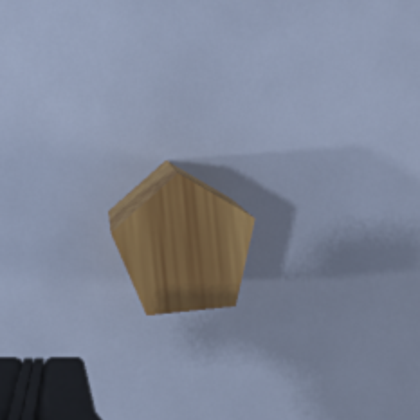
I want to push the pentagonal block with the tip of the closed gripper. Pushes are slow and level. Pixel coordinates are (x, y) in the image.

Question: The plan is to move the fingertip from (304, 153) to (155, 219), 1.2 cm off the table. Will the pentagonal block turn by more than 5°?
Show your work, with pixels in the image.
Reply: In the image, it goes mostly left.
The center of mass is at (178, 236).
The push's line passes above the center of mass.
Pushing left, above the center of mass, turns it counterclockwise.
Answer: Yes
